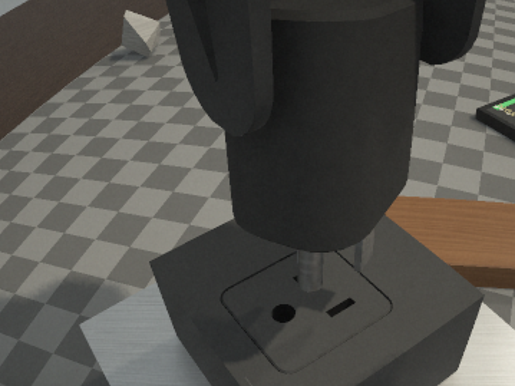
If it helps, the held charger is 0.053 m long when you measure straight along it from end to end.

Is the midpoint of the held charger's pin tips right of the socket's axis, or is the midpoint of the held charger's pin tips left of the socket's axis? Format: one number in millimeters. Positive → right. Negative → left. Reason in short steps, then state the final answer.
Tip at (323, 268), socket at (305, 300)
Gap along the axis ≈ 13.1 mm
Pushed straight in, it lands at (324, 310)
Its miss has a component of 18.7 px right
Scale that way ≈ 4.53 px/mm
Offset = 18.7 / 4.53 = 4.1 mm
=> 4.1
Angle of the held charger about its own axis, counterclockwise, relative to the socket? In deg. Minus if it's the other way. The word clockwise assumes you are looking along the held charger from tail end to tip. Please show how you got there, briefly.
Across its tip, its midline runs from (292, 258) to (356, 279)
Matched to the socket, that would run from (302, 251) to (346, 287)
So it's rolled about 26° counterclockwise
=> 26
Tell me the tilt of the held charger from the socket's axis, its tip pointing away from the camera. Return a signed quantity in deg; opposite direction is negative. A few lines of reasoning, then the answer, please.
Tip at (323, 268)
50 mm back along its center line: (326, 11)
If it were straight, that would be at (315, 22)
The difference has a component of 13.0 px away from the camera
At about 2.08 px/mm, that's 13.0 / 2.08 = 6.2 mm
Its tail end leans asin(6.2 / 50) = 7° that way, so its tip points toward the camera
=> -7
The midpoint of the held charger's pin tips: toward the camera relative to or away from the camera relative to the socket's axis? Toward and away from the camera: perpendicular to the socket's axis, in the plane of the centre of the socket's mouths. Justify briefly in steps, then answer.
Tip at (323, 268), socket at (305, 300)
Gap along the axis ≈ 13.1 mm
Pushed straight in, it lands at (324, 310)
Its miss has a component of 10.1 px toward the camera
Scale that way ≈ 3.49 px/mm
Offset = 10.1 / 3.49 = 2.9 mm
=> toward
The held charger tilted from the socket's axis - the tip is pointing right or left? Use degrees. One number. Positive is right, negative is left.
-2
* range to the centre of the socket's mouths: 11.5 cm
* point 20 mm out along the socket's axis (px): (301, 234)
